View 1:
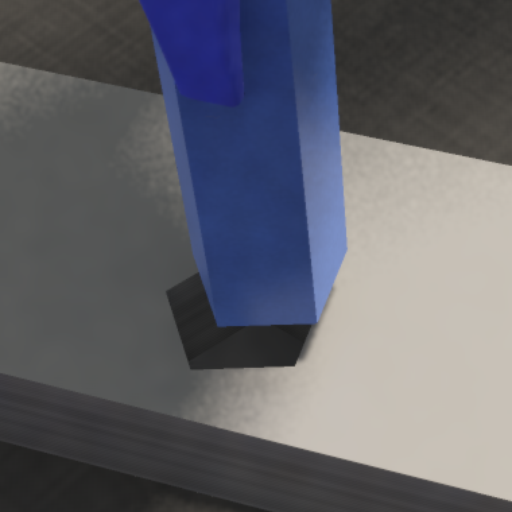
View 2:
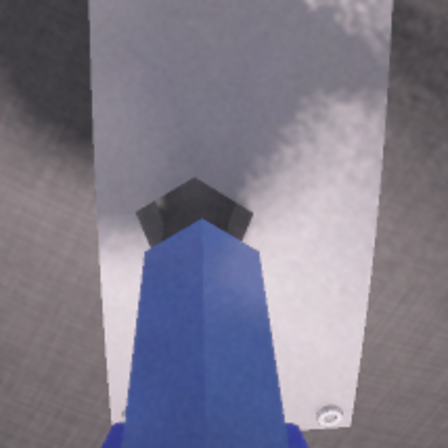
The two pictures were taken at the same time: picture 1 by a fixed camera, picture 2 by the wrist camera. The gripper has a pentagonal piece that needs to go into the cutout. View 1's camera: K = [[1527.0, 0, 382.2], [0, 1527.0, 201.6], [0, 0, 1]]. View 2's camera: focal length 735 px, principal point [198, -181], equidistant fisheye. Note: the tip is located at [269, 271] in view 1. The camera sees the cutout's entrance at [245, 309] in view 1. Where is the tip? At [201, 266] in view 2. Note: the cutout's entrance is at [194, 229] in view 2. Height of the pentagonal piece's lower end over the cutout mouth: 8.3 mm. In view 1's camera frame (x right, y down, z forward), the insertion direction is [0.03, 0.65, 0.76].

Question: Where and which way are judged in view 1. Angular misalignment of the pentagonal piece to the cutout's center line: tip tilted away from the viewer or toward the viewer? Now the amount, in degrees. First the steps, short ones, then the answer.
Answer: If it were straight, the pentagonal piece would be seen about 38° from end-on
It's seen about 39° from end-on
Its rear end leans 39 - 38 = 1° away from the viewer, so its tip points toward the viewer
So: toward, 1°
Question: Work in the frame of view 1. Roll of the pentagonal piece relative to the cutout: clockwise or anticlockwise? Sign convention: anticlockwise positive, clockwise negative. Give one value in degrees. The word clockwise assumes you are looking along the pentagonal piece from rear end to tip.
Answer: 0
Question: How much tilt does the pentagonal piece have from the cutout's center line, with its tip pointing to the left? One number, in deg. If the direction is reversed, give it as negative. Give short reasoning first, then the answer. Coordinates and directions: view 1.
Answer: Tip at [269, 271]
30 mm back along its center line: [249, 118]
If it were straight, that would be at [248, 121]
The difference has a component of 2.0 px to the right
At about 8.21 px/mm, that's 2.0 / 8.21 = 0.2 mm
Its rear end leans asin(0.2 / 30) = 0° that way
So: 0
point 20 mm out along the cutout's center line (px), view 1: [230, 219]
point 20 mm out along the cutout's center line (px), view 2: [192, 285]
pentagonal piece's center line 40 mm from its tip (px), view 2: [204, 410]
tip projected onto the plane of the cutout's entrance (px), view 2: [202, 244]
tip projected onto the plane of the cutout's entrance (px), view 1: [274, 307]
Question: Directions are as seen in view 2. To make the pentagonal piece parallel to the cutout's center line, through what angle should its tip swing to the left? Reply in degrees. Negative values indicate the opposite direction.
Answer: -1
